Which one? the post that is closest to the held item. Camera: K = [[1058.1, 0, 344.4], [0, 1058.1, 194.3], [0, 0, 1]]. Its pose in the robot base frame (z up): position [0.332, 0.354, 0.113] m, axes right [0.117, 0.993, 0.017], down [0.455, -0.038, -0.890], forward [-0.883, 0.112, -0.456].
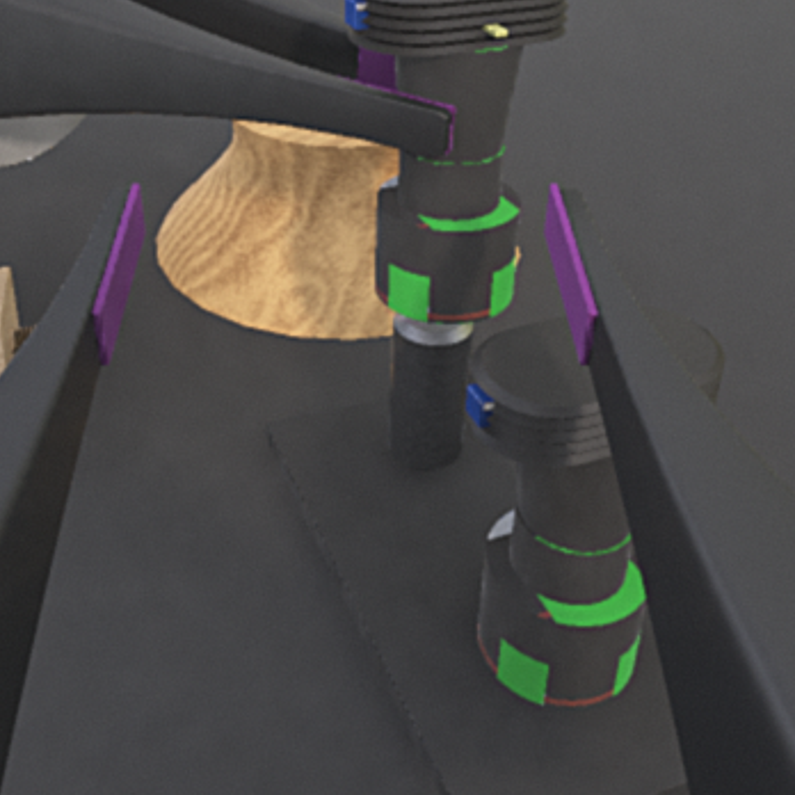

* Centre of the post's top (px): (433, 314)
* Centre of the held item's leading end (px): (442, 288)
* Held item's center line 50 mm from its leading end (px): (458, 27)
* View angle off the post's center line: 57°
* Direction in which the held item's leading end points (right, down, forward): [-0.01, 0.90, 0.43]
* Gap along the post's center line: 7.5 mm
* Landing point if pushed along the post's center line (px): (440, 321)
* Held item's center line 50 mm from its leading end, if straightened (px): (460, 30)
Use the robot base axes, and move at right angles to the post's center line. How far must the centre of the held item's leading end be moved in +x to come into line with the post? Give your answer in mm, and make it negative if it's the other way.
-2.6
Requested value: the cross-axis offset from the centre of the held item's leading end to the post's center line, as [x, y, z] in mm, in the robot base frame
[-2.6, -0.8, 0.0]
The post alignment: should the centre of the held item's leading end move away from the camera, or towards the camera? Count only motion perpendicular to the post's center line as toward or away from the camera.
Away
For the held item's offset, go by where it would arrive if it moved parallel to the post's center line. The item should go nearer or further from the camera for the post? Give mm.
Further, 2.3 mm.
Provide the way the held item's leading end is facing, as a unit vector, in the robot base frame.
[0.03, 0.00, -1.00]
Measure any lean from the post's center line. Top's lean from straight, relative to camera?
2° away from the camera.
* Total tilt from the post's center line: 2°
